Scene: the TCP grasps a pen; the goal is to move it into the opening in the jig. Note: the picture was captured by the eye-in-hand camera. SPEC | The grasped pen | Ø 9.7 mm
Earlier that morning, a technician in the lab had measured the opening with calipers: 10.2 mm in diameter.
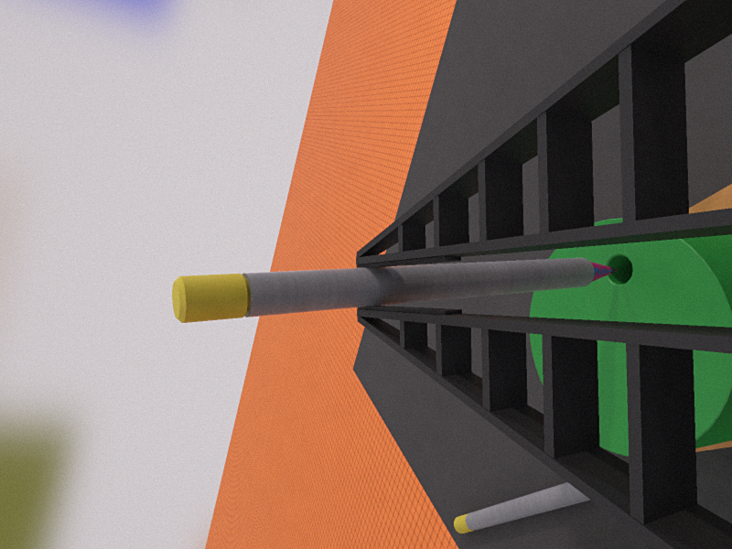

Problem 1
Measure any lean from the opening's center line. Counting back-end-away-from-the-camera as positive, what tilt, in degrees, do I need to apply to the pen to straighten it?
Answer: 5 degrees
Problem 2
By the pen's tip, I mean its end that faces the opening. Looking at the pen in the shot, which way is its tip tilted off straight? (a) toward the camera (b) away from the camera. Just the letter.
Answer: b
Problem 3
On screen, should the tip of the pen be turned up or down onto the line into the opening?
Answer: down
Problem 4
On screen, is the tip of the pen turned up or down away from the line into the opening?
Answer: up
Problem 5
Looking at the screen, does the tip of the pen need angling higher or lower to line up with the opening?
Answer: Lower
